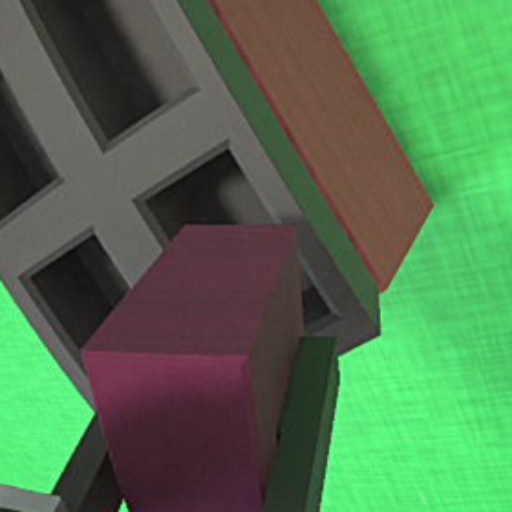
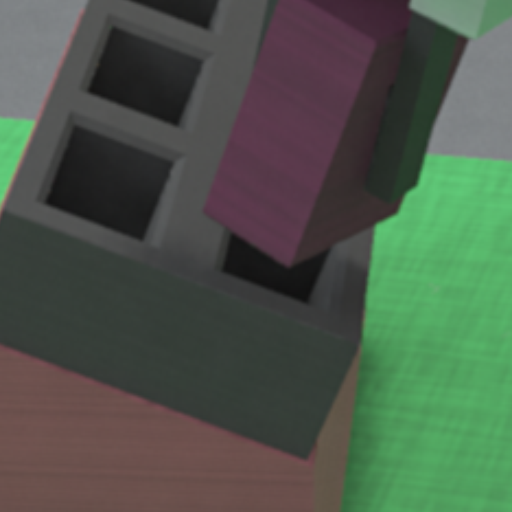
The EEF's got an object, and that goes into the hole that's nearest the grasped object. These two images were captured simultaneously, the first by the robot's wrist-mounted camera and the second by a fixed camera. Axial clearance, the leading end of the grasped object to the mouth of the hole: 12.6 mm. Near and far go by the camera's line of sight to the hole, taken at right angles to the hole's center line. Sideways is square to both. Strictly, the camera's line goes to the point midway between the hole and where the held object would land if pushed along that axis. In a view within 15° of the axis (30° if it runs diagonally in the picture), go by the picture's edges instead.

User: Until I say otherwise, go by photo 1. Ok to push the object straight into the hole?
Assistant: Not yet. Tilt the object's back end 3° nearer to the camera, pivoting on its leading end. Turn it 28° anticlockwise, as seen from its back end. Shift the object 9.2 mm to the left and 6.3 mm nearer to the camera. Then guide it straight in.
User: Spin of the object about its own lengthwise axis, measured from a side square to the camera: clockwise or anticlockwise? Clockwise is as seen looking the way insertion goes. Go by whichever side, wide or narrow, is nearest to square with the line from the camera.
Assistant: anticlockwise
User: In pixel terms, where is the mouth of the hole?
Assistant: [235, 260]
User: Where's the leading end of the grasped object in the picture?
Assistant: [250, 319]
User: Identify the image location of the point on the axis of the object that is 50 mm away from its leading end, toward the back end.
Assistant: [196, 463]
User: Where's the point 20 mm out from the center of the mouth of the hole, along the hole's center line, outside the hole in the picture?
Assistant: [217, 291]
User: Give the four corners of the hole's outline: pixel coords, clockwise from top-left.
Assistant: [141, 202], [227, 149], [331, 315], [246, 359]
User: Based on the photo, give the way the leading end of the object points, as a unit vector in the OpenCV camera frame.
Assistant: [-0.02, -0.28, 0.96]
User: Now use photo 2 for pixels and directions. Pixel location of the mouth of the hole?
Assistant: [286, 242]
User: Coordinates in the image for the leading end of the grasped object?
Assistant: [300, 216]
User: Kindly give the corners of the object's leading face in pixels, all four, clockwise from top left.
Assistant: [206, 215], [313, 168], [390, 216], [287, 267]
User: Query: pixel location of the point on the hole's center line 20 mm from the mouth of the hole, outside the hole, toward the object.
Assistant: [318, 168]
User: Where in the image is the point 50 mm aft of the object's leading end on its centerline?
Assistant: [376, 19]
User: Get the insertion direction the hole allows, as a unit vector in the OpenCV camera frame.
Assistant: [-0.30, 0.80, 0.51]
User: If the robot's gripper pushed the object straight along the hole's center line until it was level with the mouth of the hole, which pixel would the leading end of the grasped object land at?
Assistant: [280, 263]
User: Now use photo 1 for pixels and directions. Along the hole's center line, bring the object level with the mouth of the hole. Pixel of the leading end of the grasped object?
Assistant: [259, 298]
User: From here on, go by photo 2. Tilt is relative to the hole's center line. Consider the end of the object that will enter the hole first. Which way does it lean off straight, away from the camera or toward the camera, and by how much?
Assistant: Away from the camera, 2°
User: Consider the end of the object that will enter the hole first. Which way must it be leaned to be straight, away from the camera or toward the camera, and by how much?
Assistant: Toward the camera, 2°
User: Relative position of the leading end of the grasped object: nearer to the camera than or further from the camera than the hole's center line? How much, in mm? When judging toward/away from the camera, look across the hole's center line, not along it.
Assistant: nearer, 11.1 mm
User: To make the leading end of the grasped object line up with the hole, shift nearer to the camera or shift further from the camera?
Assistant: further
